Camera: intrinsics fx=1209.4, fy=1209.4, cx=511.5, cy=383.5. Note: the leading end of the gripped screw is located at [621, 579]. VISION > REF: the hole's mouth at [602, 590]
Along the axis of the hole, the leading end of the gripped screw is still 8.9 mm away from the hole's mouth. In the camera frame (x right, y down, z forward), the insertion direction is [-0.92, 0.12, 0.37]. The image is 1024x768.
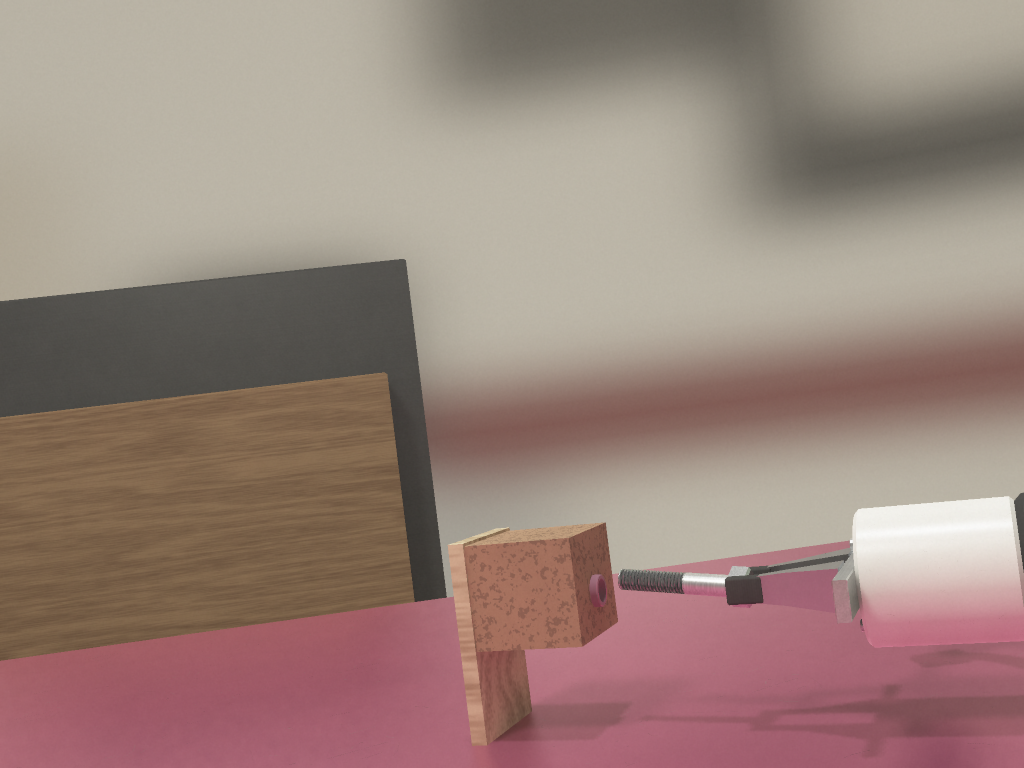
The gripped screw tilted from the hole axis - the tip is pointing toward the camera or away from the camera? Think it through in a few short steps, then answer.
Tip at [621, 579]
30 mm back along its center line: [683, 583]
If it were straight, that would be at [685, 574]
The difference has a component of 1.9 px toward the camera
At about 0.56 px/mm, that's 1.9 / 0.56 = 3.4 mm
Its rear end leans asin(3.4 / 30) = 7° that way, so its tip points away from the camera
So: away
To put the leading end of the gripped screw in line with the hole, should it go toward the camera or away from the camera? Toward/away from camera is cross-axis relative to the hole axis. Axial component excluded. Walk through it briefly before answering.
Tip at [621, 579], hole at [602, 590]
Gap along the axis ≈ 8.9 mm
Pushed straight in, it lands at [603, 580]
Its miss has a component of 2.0 px away from the camera
Scale that way ≈ 0.68 px/mm
Offset = 2.0 / 0.68 = 2.9 mm
So: toward
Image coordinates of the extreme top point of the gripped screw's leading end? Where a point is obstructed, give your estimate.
[622, 568]
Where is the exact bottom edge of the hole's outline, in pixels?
[603, 602]
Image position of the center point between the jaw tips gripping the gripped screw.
[733, 586]
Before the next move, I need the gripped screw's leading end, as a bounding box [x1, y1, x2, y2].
[617, 568, 626, 589]
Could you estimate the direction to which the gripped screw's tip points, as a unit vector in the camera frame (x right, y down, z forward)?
[-0.87, 0.02, 0.48]
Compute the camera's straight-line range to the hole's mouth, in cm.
56.7 cm
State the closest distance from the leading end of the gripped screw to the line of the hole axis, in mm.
5.4
